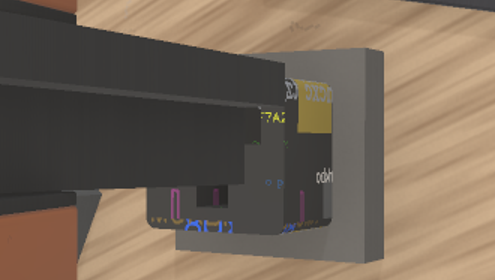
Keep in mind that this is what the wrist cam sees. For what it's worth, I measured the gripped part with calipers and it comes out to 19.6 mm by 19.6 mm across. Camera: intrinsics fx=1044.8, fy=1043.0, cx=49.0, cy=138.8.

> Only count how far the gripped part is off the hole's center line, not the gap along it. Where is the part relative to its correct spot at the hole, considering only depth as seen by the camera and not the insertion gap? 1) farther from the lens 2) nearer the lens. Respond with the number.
2

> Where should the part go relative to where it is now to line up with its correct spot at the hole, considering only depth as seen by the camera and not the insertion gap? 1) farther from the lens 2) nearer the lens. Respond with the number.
1

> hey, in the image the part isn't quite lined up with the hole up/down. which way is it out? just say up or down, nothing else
up

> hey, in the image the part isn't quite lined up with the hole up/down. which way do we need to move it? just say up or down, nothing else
down
